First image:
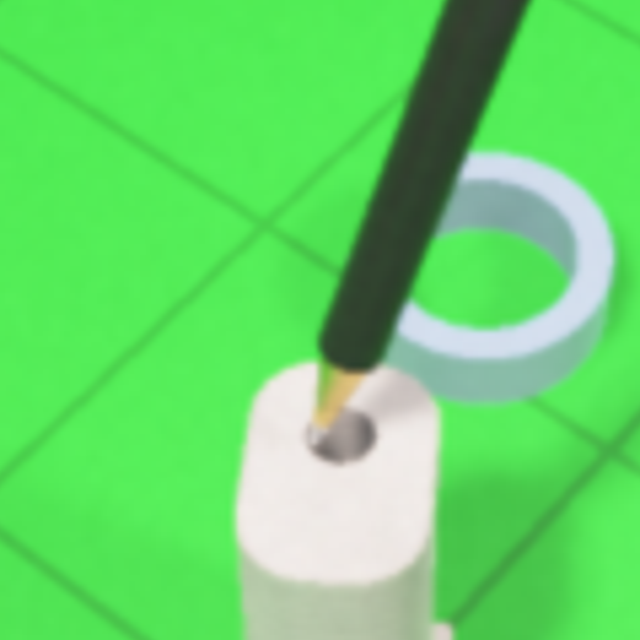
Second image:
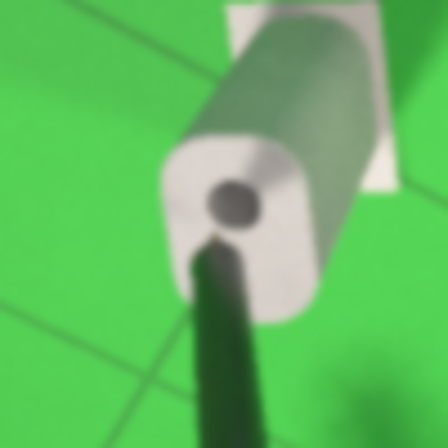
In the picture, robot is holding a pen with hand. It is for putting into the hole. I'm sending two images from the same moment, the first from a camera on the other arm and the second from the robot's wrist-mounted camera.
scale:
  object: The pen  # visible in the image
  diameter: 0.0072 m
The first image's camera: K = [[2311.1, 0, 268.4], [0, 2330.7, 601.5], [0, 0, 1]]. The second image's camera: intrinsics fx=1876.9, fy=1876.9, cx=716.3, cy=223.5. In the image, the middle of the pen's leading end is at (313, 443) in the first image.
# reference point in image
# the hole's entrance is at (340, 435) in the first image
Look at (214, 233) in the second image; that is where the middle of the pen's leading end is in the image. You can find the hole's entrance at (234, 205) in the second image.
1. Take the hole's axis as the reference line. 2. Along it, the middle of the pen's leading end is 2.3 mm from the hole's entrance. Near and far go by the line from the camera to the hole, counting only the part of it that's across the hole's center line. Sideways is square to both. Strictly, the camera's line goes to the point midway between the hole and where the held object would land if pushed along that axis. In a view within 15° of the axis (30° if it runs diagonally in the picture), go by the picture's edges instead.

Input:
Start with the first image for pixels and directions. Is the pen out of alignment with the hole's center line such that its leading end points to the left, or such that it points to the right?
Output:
Left
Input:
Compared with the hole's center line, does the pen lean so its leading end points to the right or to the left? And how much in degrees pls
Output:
17° left
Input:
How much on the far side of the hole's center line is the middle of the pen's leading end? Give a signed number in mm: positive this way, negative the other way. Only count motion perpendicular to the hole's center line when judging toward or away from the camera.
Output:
-2.7
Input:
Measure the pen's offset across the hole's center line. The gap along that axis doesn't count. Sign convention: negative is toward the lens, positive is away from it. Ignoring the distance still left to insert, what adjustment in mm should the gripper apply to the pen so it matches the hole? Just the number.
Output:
2.7
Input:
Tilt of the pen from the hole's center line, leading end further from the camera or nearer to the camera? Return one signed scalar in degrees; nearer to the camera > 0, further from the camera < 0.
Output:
4
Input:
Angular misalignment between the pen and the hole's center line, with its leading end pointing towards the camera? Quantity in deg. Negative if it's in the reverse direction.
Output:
4
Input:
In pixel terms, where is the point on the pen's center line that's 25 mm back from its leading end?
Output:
(381, 270)
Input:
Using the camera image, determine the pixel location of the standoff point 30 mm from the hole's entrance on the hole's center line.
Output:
(336, 235)
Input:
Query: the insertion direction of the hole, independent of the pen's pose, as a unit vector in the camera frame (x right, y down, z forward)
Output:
[0.04, 0.57, 0.82]
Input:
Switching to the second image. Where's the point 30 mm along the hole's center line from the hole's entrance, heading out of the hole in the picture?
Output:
(176, 305)
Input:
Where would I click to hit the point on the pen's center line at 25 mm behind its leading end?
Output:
(219, 294)
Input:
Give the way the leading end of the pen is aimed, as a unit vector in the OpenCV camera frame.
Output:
[-0.27, -0.30, 0.91]
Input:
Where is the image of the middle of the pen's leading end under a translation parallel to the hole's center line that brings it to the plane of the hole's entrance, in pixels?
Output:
(218, 226)
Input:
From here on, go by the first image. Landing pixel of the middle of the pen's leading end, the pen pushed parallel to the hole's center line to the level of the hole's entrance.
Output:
(313, 456)
